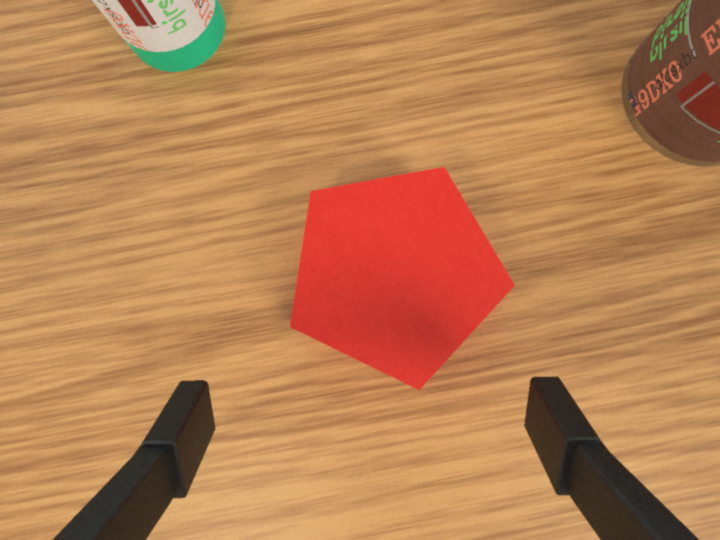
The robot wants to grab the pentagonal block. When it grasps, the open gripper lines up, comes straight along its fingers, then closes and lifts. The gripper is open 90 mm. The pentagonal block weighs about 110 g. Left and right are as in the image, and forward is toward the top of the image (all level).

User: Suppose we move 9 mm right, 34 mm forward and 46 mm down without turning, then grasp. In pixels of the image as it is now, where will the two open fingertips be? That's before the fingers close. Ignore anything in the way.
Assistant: (277, 301) and (505, 298)

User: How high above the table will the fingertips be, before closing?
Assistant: 10 mm

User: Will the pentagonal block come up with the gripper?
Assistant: Yes

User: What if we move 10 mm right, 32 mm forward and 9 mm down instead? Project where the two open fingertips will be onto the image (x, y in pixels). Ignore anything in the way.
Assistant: (259, 296) and (544, 292)

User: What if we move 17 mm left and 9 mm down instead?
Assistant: (166, 401) and (461, 398)

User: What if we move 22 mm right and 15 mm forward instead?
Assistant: (290, 352) and (601, 349)

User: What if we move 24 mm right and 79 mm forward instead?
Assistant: (301, 143) and (592, 138)
